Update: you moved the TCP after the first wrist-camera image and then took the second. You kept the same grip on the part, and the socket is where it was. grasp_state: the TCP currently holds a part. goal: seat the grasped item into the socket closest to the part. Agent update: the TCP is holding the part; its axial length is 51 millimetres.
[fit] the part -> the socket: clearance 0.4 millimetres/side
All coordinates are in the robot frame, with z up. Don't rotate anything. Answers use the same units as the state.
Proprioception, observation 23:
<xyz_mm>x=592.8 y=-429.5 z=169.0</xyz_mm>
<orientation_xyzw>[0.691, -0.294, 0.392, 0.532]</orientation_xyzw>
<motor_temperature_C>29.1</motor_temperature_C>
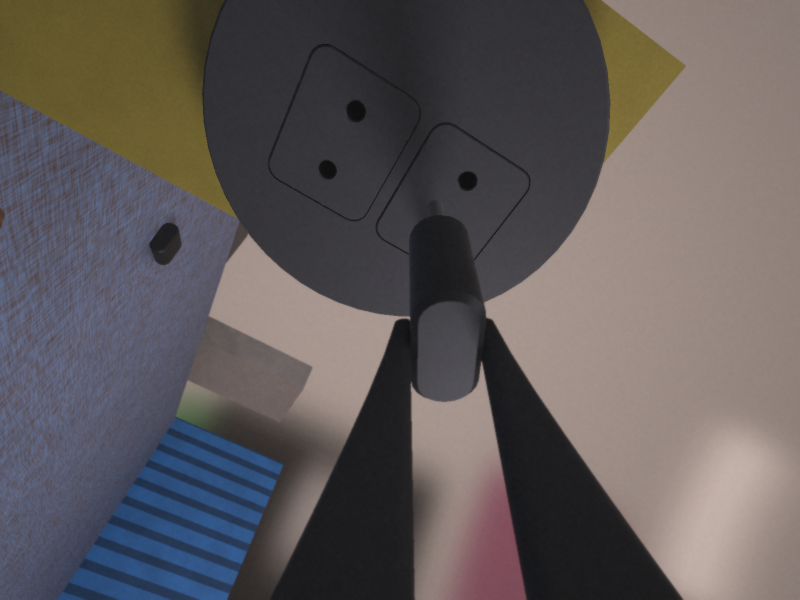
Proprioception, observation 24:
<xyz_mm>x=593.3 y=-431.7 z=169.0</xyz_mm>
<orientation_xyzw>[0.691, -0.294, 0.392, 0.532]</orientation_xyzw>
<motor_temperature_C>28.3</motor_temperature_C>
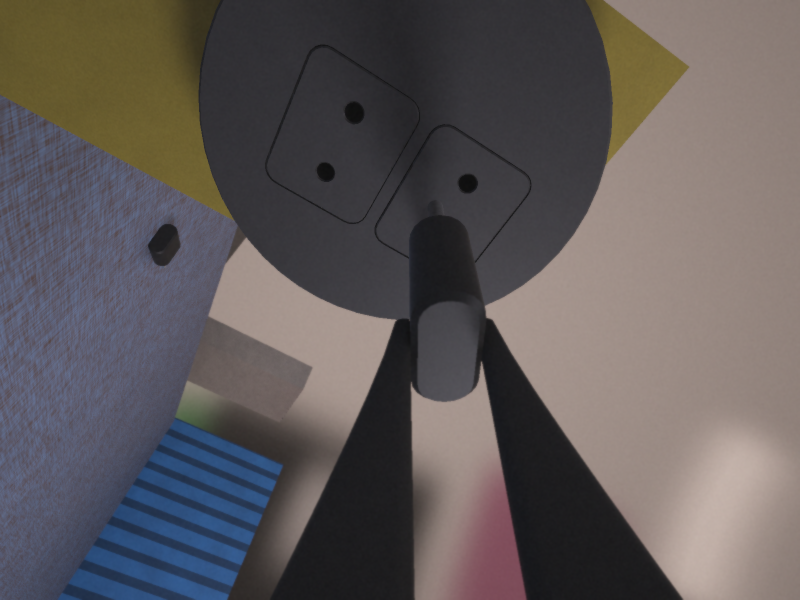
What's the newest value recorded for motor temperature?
28.3 C
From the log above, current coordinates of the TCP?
x=593.3 y=-431.7 z=169.0
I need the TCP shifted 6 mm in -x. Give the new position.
x=587.3 y=-431.7 z=169.0
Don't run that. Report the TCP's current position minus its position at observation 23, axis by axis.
x=0.5 y=-2.2 z=0.0
